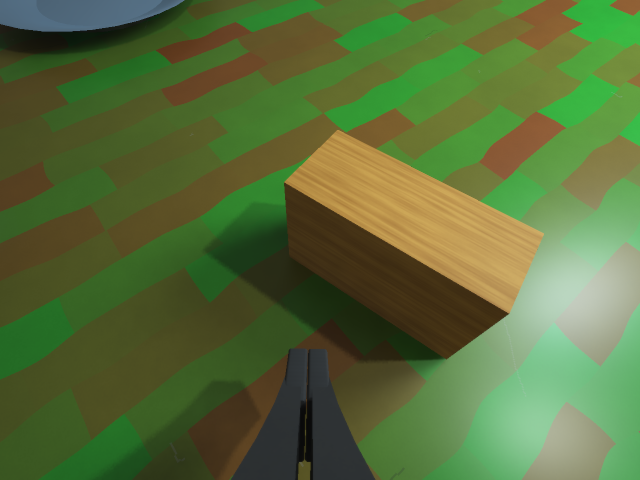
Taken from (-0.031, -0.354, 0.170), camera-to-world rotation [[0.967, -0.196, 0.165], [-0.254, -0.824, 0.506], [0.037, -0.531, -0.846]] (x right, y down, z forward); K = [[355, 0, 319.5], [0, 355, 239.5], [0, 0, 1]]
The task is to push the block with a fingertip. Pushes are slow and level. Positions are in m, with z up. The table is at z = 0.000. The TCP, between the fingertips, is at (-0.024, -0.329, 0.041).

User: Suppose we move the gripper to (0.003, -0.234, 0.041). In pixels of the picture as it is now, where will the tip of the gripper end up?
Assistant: (313, 164)

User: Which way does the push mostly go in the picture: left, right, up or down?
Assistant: up

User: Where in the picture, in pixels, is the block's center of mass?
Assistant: (393, 247)

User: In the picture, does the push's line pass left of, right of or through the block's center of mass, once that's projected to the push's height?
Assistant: Left of it

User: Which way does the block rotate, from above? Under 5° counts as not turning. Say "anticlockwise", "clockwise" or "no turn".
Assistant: clockwise
